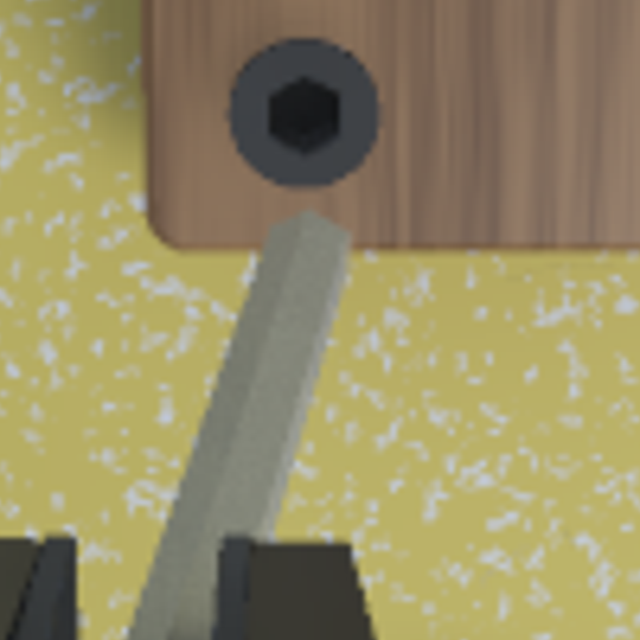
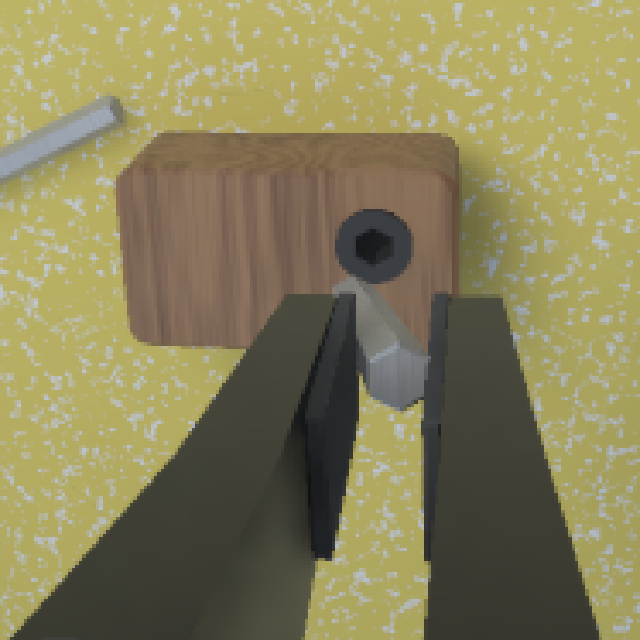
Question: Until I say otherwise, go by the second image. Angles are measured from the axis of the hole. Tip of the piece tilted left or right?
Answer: Left
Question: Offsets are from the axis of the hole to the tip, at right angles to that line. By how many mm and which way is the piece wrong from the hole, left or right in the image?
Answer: 2 mm left
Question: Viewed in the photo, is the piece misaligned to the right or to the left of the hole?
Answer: Left
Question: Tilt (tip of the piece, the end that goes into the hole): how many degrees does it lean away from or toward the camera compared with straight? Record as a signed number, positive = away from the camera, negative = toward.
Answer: 19°
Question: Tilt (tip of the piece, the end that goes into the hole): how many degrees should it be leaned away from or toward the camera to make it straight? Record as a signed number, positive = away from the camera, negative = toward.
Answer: -19°
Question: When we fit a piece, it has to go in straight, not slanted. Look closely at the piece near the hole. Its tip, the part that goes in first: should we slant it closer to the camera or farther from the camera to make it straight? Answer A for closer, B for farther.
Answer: A
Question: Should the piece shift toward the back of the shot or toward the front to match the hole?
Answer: Toward the back
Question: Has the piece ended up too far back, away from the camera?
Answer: No
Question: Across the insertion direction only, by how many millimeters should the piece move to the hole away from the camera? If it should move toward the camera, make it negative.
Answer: +4 mm
